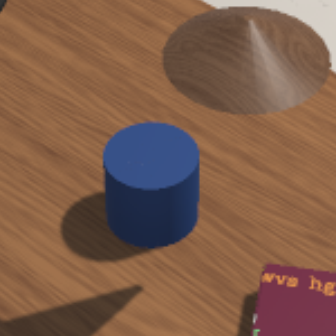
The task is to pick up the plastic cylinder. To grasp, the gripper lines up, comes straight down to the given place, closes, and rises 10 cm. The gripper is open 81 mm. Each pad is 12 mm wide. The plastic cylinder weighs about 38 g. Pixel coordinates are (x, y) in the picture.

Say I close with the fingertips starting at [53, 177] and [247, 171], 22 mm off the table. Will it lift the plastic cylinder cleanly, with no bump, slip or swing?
Yes.
